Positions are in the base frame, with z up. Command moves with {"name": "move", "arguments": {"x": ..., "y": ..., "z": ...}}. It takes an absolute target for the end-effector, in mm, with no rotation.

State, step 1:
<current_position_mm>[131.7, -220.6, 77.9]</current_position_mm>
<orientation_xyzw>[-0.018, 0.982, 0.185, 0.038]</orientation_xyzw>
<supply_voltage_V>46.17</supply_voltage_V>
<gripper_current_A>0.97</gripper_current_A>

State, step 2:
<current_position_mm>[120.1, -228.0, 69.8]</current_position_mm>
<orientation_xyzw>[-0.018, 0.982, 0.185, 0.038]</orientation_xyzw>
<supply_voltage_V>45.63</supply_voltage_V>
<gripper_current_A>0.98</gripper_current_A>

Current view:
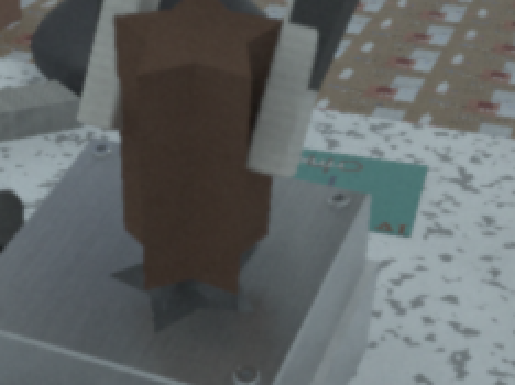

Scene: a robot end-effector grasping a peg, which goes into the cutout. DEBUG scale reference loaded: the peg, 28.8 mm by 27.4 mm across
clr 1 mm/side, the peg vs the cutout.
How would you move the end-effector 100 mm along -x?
{"name": "move", "arguments": {"x": 20.1, "y": -228.0, "z": 69.8}}
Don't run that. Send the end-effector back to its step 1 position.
{"name": "move", "arguments": {"x": 131.7, "y": -220.6, "z": 77.9}}
